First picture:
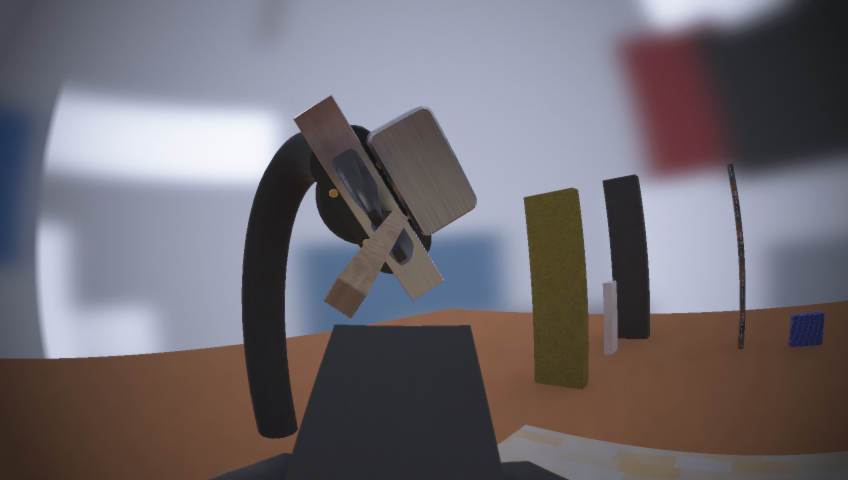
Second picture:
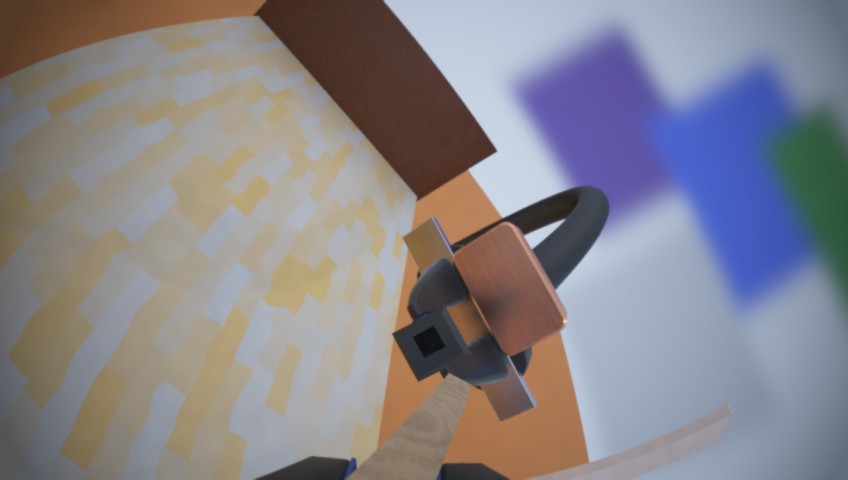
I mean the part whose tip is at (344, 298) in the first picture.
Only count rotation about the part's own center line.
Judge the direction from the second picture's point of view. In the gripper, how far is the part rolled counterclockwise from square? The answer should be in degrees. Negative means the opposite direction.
-28.1
